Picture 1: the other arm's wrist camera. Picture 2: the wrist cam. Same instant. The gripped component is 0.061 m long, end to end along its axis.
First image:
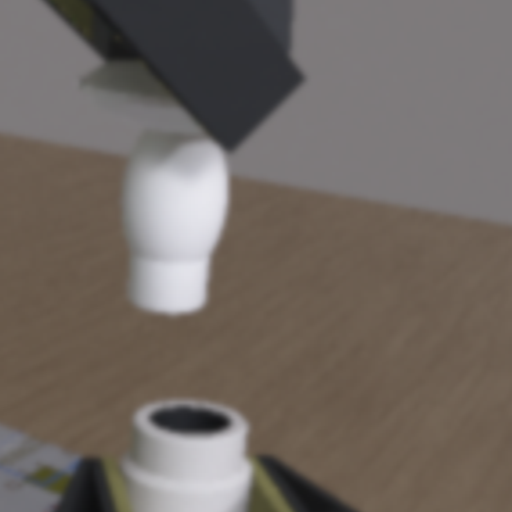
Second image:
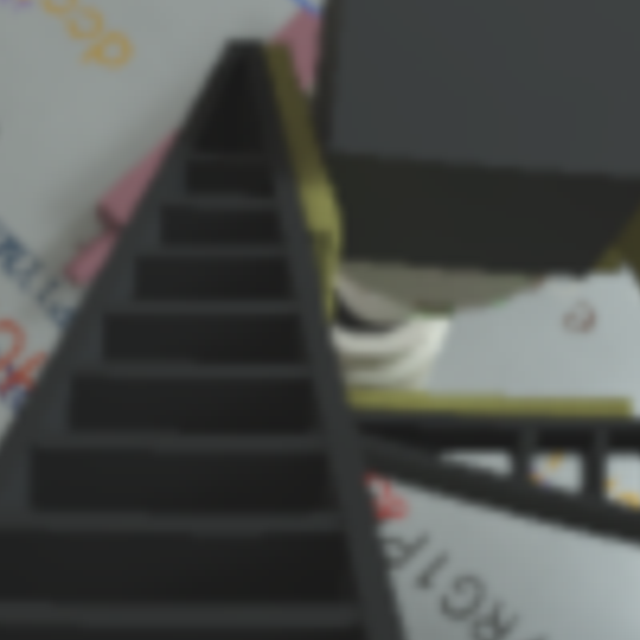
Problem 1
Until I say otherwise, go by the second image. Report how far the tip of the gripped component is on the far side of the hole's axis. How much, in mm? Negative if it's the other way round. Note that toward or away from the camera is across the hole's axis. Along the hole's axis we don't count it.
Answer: -5.2

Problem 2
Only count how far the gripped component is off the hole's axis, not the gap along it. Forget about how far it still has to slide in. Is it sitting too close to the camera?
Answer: Yes

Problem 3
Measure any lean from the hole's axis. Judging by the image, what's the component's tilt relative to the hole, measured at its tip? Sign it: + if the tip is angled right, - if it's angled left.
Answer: -3.4°
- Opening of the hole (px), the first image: (190, 419)
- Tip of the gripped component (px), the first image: (165, 300)
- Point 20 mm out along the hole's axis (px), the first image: (200, 297)
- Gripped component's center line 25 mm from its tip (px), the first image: (178, 136)
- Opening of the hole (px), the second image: (367, 284)
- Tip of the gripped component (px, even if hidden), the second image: (388, 275)
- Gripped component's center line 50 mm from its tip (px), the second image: (477, 82)
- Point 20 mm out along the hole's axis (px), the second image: (382, 226)
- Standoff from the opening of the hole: 19.7 mm
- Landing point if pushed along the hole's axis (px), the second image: (373, 328)
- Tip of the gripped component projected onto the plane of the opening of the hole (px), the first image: (156, 422)
